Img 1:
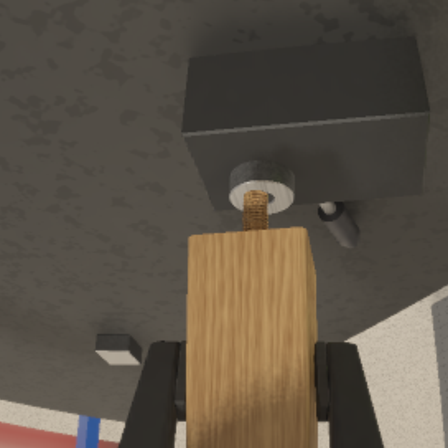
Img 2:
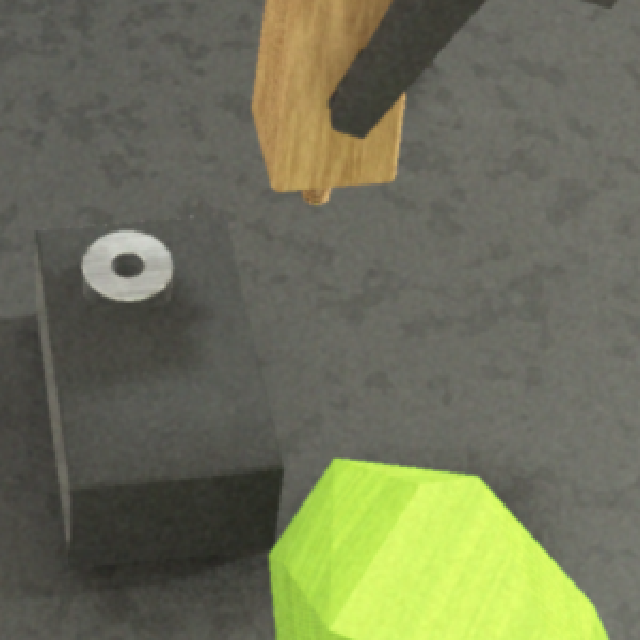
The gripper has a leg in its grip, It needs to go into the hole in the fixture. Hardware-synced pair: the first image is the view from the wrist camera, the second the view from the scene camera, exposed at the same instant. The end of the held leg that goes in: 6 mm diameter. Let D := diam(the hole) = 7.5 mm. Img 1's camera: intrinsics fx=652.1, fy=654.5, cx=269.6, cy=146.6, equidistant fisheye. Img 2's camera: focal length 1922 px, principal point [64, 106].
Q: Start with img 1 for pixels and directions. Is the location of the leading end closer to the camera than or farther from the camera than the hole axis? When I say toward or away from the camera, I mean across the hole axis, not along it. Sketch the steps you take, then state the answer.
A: Img 1: leading end at [255, 195], hole at [261, 198]
Img 2: leading end at [315, 194], hole at [127, 264]
Let g be the gap along the axis, d the offset away from img 1's camera, and s the offset to the right in img 1
s ≈ -1.7 mm
In img 1 it looks -0.7 mm out along the axis: 0.86 g + 0.51 d = -0.7
In img 2 it looks 39.1 mm across the axis (right is positive): -1.0 d - 0.01 s = 39.1
Solving: g = 22.4 mm, d = -39.1 mm
=> closer

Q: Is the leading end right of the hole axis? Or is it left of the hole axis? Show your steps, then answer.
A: Leading end at [255, 195], hole at [261, 198]
Gap along the axis ≈ 22.7 mm
Pushed straight in, it lands at [256, 120]
Its miss has a component of 5.9 px left
Scale that way ≈ 3.55 px/mm
Offset = 5.9 / 3.55 = 1.7 mm
=> left

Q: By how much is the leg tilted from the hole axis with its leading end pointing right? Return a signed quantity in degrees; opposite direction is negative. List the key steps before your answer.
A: Leading end at [255, 195]
50 mm back along its center line: [255, 405]
If it were straight, that would be at [253, 405]
The difference has a component of 2.6 px right
At about 4.93 px/mm, that's 2.6 / 4.93 = 0.5 mm
Its back end leans asin(0.5 / 50) = 1° that way, so its leading end points left
=> -1

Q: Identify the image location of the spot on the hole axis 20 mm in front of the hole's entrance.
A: [261, 257]

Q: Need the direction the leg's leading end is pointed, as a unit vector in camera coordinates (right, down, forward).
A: [-0.01, -0.81, 0.58]

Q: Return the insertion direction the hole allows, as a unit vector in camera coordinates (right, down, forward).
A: [0.00, -0.81, 0.58]

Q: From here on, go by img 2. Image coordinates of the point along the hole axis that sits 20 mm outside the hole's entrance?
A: [129, 202]

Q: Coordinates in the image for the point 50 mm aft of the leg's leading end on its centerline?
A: [337, 20]

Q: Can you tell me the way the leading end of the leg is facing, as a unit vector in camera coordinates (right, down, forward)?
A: [0.01, 0.70, 0.71]

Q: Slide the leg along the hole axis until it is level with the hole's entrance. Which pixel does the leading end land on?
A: [306, 264]

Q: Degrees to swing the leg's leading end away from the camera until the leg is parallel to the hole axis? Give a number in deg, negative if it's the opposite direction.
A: -1
